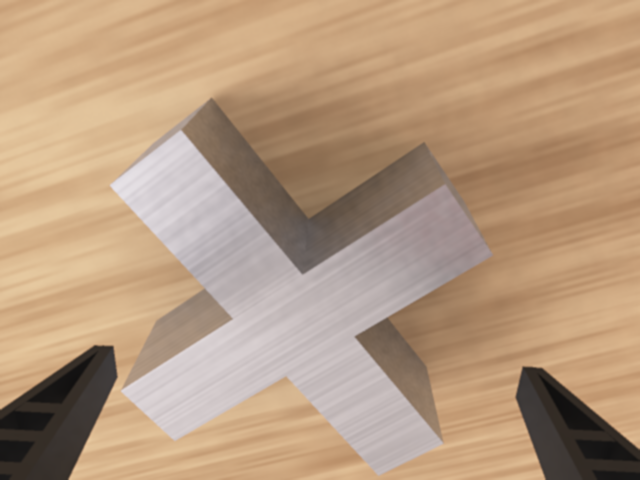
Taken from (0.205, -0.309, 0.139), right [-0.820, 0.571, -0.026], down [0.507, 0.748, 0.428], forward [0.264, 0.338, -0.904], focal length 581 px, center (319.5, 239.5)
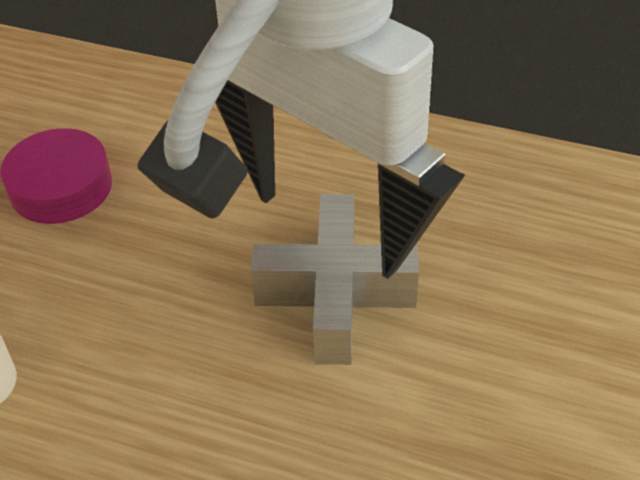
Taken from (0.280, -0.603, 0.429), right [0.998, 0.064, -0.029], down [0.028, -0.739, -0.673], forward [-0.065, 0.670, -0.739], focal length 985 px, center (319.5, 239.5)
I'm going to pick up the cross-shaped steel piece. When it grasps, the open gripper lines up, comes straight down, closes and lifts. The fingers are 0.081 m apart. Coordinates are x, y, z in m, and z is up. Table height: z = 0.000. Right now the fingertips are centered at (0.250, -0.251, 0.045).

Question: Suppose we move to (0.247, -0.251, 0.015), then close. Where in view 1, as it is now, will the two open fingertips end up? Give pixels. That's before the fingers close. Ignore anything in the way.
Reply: (164, 282) and (492, 298)

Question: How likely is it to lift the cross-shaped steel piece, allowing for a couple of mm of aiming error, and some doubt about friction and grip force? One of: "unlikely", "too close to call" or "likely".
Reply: likely

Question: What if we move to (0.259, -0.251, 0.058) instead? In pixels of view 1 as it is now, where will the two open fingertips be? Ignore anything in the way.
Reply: (57, 425) and (493, 448)

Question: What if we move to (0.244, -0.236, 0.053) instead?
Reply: (173, 424) and (592, 446)

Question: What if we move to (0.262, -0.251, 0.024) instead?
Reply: (109, 329) and (448, 346)

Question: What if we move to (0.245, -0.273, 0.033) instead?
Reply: (77, 242) and (473, 262)
